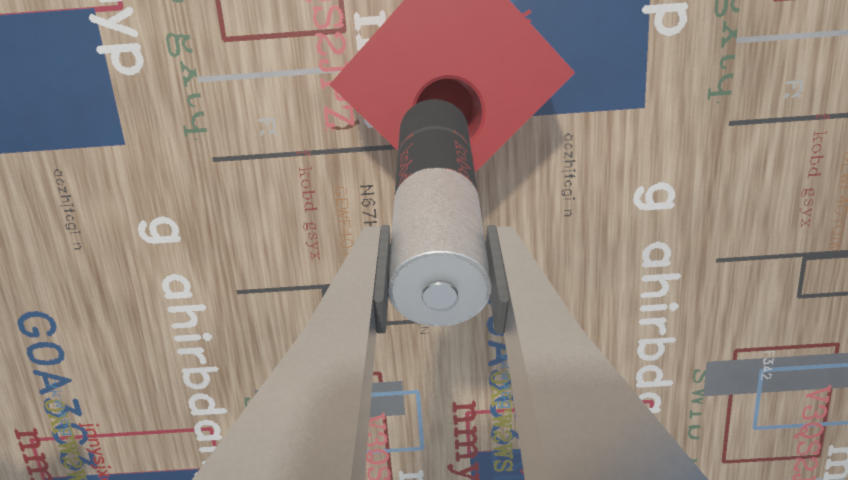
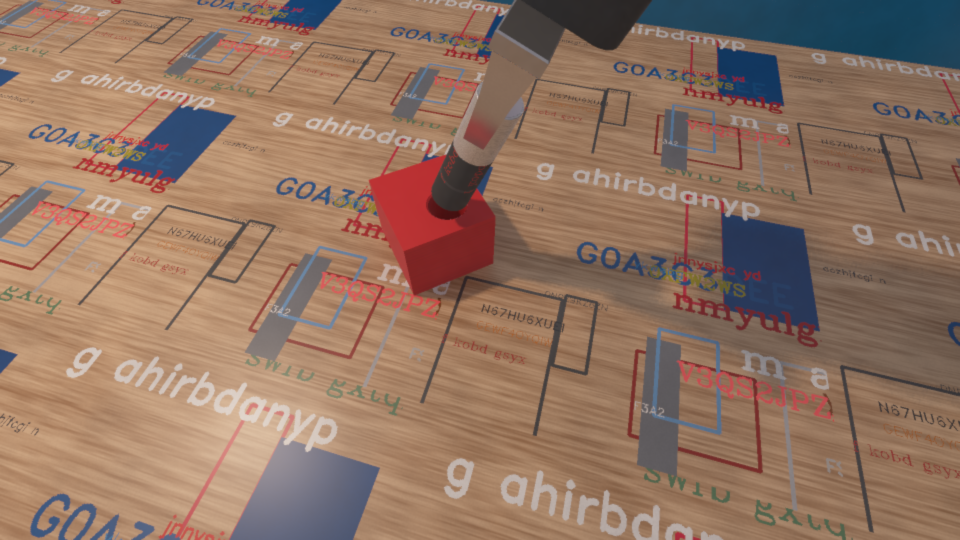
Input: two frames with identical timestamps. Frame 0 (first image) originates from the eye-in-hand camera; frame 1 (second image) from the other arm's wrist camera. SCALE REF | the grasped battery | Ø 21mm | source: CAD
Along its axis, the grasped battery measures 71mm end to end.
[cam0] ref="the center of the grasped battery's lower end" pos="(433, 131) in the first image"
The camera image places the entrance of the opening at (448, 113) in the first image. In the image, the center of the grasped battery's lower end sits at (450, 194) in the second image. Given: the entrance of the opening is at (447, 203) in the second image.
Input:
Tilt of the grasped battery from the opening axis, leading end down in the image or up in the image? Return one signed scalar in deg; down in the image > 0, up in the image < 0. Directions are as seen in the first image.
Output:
-22
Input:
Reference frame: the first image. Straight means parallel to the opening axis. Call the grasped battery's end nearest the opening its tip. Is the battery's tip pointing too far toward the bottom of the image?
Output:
No
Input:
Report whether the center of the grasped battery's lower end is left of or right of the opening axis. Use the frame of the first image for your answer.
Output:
left
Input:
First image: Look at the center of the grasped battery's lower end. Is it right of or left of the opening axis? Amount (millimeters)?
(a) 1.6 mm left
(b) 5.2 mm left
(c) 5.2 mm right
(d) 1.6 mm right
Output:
b
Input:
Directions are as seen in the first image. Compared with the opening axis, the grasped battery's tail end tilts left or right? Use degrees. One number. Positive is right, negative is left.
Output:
0
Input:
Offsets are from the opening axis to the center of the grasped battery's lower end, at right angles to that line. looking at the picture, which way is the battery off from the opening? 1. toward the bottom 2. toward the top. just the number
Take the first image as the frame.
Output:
1
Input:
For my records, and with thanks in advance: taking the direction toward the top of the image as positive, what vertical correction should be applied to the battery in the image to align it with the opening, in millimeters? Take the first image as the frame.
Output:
+4.4 mm
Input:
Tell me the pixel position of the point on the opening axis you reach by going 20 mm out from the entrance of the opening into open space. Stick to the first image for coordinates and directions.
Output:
(452, 117)
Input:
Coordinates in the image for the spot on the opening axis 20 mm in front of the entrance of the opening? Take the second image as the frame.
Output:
(445, 177)
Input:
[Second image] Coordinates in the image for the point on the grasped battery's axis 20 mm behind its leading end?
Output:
(461, 172)
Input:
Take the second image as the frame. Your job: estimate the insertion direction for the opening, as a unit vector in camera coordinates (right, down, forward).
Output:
[-0.01, 0.56, 0.83]
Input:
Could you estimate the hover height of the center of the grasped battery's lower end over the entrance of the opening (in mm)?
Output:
14.1
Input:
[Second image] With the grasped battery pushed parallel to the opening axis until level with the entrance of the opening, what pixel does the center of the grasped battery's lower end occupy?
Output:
(451, 212)
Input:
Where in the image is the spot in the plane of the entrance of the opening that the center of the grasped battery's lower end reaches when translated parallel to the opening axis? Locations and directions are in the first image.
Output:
(432, 127)
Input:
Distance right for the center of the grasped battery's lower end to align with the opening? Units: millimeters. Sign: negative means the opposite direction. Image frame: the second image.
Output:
-1.8
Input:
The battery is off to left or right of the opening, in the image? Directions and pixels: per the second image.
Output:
Right
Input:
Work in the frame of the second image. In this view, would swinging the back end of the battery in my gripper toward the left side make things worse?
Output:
No
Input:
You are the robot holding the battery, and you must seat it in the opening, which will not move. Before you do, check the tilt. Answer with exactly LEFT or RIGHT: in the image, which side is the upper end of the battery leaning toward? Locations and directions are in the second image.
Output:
RIGHT
